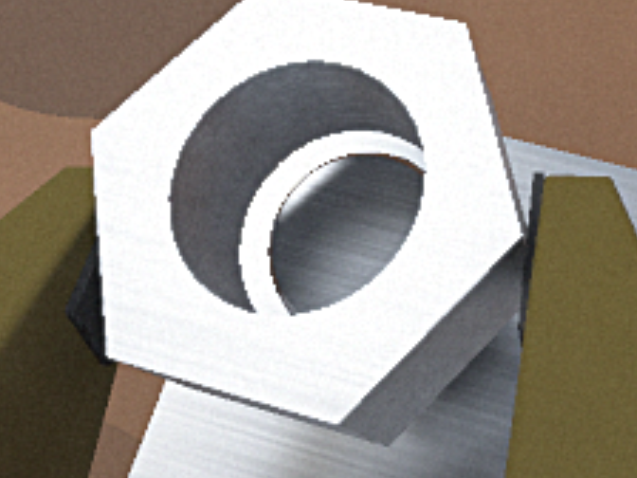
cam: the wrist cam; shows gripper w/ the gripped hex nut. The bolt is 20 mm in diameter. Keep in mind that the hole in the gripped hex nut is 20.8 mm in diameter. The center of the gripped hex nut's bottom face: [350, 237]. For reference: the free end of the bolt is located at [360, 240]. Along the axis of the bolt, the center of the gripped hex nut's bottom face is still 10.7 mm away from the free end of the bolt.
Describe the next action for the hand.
Tilt the gripped hex nut's upper end 5° right, pivoting on its lower end. Move the gripped hex nut 1 mm left and 2 mm up in the image. Then push it straight on.
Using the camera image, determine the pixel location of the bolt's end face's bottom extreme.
[354, 332]
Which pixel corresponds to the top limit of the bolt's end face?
[366, 155]
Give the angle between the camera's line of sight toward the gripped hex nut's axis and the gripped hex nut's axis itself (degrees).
21
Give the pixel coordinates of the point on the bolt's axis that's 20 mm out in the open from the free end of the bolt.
[323, 183]
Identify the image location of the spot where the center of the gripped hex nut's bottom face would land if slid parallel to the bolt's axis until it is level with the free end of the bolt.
[367, 263]
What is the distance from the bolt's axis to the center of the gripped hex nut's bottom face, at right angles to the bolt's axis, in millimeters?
3
